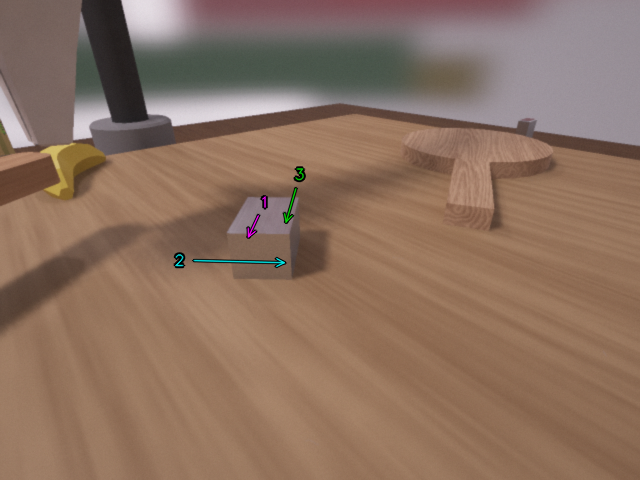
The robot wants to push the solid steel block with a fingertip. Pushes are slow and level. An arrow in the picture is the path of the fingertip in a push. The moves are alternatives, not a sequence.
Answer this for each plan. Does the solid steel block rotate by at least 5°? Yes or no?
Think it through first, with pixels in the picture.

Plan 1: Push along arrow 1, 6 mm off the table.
Center of mass: (268, 235)
Path: (258, 215) to (248, 236)
Looking along the push, its line passes 13 mm right of the center of mass.
Pushing on the right turns it counterclockwise.
Answer: Yes

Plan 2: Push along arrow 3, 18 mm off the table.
Center of mass: (268, 235)
Path: (295, 188) to (286, 222)
Looking along the push, its line passes 9 mm left of the center of mass.
Pushing on the left turns it clockwise.
Answer: Yes
